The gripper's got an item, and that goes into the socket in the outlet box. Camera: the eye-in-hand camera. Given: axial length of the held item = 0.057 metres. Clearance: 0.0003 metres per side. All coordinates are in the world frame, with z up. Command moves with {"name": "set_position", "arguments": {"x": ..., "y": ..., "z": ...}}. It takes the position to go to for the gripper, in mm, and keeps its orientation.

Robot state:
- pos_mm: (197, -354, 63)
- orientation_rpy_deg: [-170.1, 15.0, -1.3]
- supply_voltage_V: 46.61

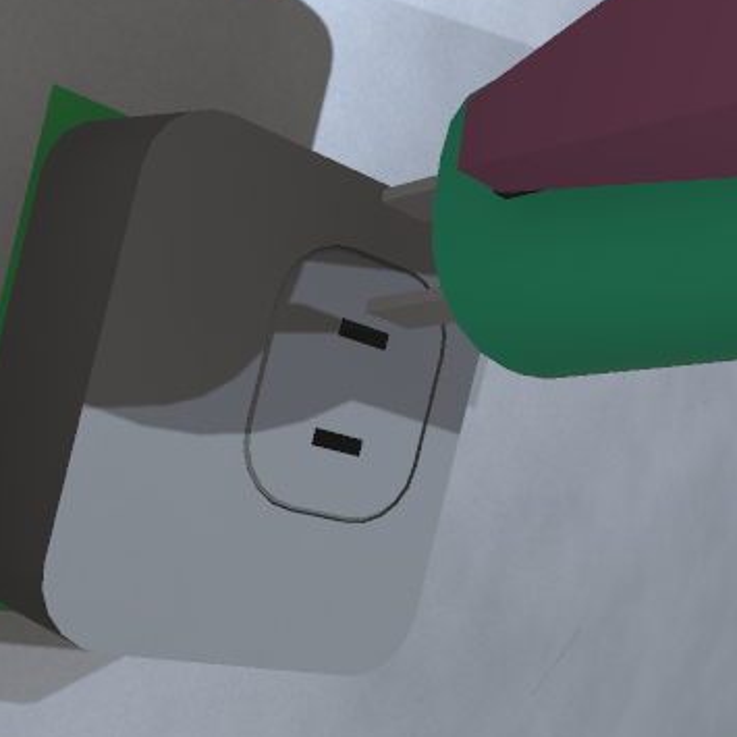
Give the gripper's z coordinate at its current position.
63
